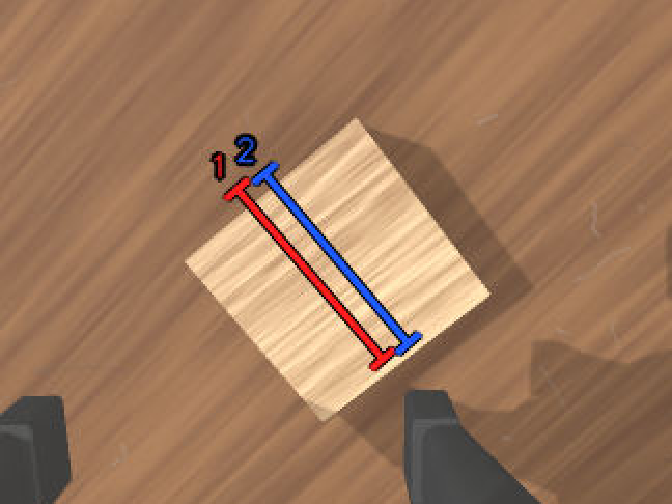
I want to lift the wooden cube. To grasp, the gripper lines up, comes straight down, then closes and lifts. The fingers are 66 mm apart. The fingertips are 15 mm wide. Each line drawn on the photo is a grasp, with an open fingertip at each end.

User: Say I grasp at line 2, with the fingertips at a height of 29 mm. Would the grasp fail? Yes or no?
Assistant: No
